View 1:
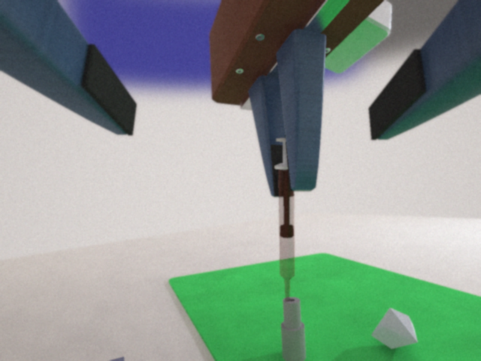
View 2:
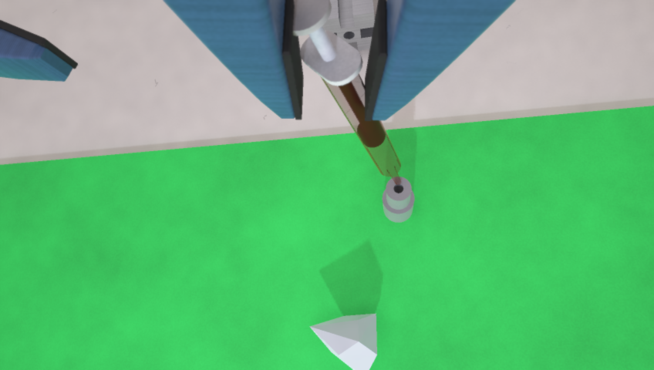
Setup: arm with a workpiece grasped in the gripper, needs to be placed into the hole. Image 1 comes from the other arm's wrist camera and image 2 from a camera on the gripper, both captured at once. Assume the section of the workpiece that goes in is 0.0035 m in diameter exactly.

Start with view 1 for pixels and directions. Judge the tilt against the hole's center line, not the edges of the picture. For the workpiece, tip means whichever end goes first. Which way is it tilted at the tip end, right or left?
left
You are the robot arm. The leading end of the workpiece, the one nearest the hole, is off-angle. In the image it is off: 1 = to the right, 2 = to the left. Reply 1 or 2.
2
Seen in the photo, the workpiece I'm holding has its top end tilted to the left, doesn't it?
No
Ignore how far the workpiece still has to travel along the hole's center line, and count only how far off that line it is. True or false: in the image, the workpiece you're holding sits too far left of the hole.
True
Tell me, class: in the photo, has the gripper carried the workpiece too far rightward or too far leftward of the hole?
It has carried it too far leftward.
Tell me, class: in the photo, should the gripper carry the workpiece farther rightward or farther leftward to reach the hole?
It should carry it farther rightward.
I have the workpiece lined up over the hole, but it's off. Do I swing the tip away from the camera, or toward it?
Toward the camera.
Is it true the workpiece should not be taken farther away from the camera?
No
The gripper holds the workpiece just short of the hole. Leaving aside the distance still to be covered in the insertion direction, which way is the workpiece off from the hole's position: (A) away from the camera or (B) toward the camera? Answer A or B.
B
